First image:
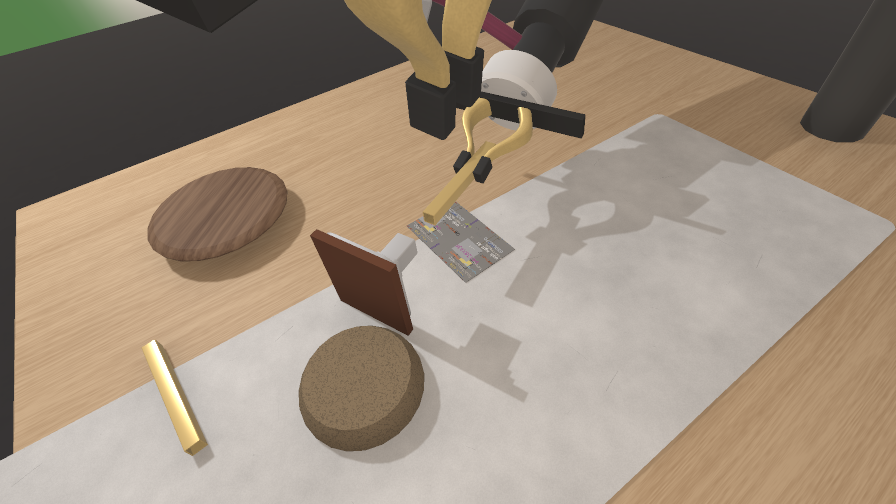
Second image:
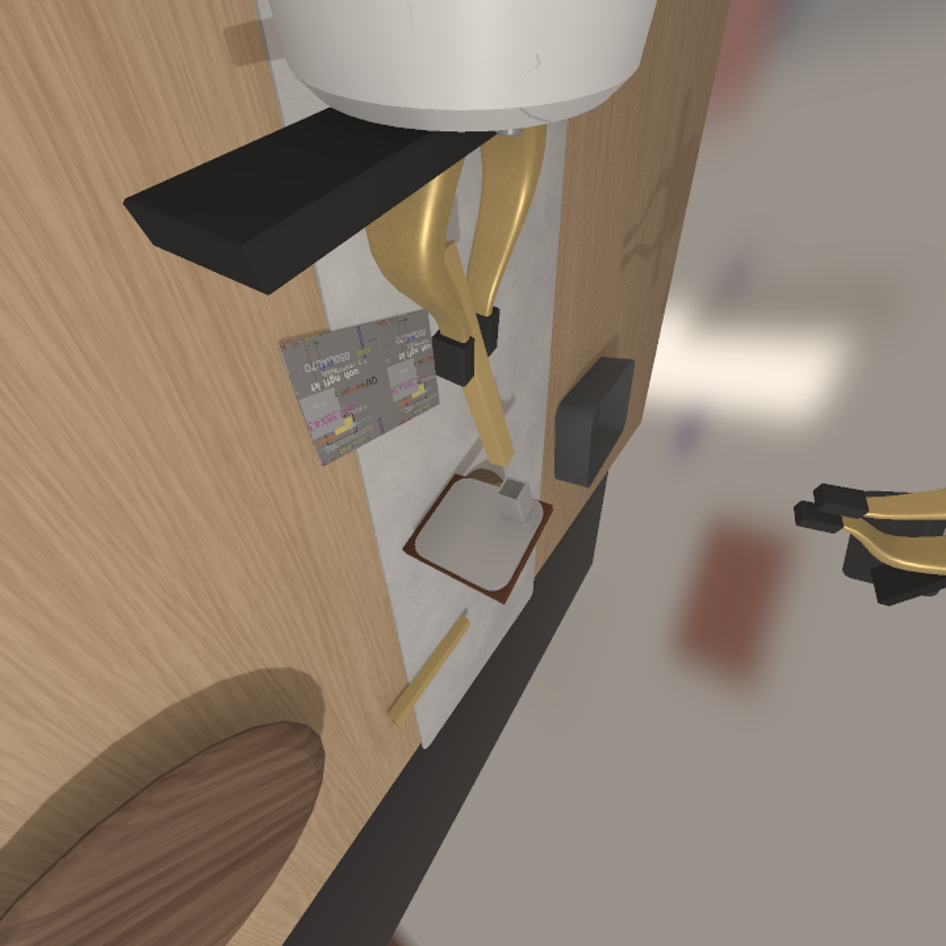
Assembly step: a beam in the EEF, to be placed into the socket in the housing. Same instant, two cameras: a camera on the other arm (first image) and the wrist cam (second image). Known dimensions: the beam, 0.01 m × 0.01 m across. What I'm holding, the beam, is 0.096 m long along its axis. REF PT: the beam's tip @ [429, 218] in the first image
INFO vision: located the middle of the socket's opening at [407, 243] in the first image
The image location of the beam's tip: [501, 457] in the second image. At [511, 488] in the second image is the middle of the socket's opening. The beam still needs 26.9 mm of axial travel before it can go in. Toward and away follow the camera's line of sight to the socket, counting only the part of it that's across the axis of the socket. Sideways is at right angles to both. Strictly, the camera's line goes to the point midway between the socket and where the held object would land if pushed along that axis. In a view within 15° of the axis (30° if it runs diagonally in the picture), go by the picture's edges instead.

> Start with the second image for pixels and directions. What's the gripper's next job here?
It's lined up and straight, so push it straight in.
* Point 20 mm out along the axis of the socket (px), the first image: [423, 224]
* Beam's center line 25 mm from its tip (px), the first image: [447, 197]
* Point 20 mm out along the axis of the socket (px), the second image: [504, 466]
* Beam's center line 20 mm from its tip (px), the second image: [492, 429]
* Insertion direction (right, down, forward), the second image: [0.28, 0.60, 0.75]
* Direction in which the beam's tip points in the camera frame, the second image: [0.28, 0.60, 0.75]
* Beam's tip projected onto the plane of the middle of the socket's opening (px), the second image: [511, 488]
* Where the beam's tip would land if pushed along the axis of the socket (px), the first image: [407, 243]

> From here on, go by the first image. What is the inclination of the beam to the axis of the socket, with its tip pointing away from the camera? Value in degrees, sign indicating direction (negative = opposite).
0
